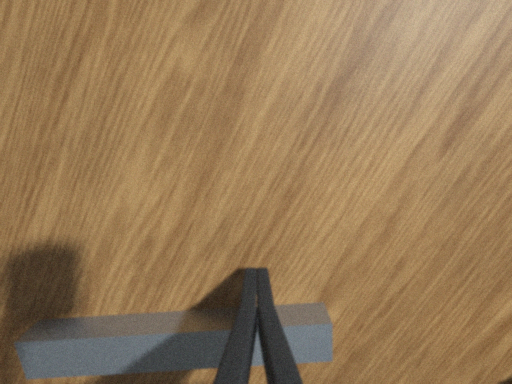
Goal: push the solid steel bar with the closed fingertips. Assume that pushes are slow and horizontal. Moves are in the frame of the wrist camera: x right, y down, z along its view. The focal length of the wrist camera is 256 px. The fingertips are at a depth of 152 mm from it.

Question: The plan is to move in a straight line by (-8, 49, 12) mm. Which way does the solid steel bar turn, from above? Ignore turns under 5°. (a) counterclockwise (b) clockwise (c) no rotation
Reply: b
